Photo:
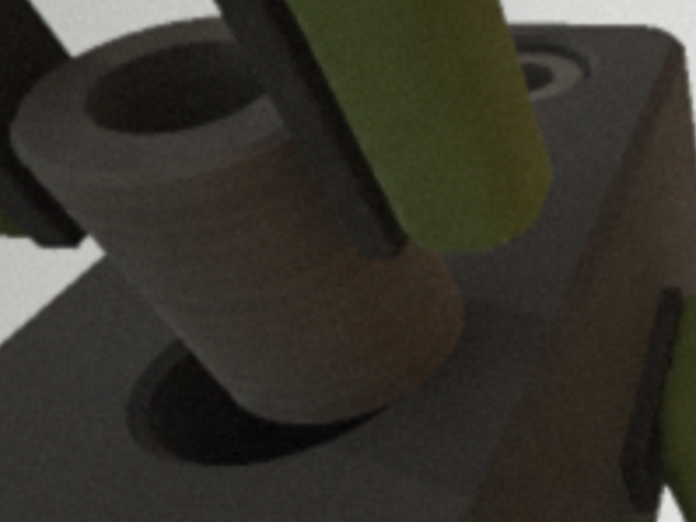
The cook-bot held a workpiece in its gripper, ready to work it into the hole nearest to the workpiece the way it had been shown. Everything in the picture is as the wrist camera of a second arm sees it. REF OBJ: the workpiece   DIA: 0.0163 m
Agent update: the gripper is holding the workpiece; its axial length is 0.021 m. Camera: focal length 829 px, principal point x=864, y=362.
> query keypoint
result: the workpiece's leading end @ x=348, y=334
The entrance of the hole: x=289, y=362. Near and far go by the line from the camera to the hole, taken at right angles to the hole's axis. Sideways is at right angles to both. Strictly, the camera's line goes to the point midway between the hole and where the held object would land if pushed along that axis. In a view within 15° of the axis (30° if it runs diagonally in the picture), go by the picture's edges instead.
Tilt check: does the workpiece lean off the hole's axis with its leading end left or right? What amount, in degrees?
4 degrees right

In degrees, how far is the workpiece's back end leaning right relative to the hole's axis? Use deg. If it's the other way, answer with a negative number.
-4

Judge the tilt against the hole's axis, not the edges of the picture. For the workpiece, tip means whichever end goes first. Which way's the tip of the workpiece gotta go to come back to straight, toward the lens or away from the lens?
Toward

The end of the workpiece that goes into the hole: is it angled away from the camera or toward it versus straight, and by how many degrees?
Away from the camera, 7°

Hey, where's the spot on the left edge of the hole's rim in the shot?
x=142, y=421

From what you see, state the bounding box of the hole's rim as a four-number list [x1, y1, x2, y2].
[140, 286, 424, 457]

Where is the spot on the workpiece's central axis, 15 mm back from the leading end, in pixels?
x=240, y=170

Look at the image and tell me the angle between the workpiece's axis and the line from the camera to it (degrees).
49

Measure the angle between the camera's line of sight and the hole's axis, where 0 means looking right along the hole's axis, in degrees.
56

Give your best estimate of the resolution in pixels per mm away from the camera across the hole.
7.9

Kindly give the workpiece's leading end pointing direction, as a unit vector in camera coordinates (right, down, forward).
[-0.04, 0.64, 0.77]

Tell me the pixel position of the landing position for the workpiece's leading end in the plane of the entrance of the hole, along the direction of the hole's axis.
x=354, y=347

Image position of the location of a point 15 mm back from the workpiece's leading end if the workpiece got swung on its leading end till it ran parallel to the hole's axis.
x=250, y=152
